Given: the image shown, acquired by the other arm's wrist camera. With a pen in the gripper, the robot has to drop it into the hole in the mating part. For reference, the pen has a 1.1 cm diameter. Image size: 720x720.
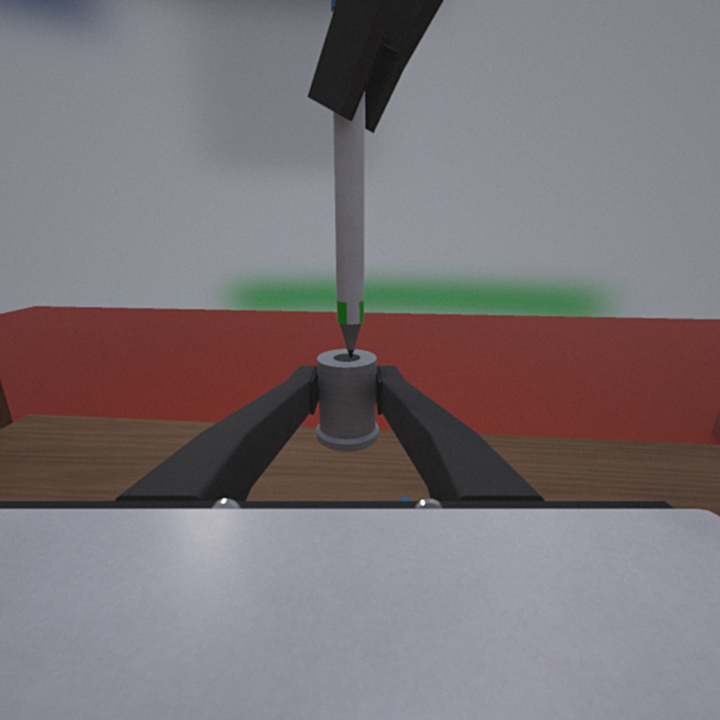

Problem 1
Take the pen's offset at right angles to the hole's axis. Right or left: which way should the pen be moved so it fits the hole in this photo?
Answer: left

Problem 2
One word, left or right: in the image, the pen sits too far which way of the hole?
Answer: right
